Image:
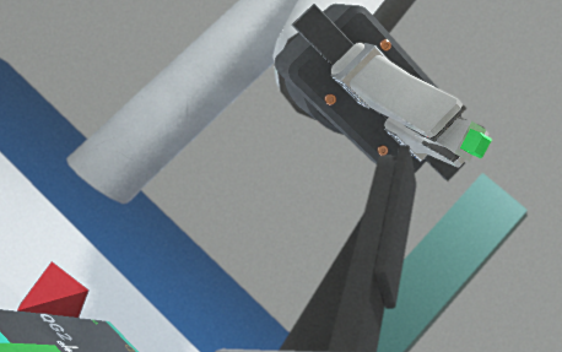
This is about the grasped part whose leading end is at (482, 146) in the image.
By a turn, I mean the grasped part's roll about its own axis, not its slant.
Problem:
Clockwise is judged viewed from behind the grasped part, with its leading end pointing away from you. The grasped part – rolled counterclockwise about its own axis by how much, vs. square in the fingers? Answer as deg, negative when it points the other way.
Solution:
-16

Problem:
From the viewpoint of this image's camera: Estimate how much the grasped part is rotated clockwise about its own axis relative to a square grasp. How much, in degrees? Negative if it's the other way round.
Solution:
-16

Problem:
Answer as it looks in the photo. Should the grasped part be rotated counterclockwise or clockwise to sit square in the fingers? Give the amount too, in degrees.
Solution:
Clockwise, 16°
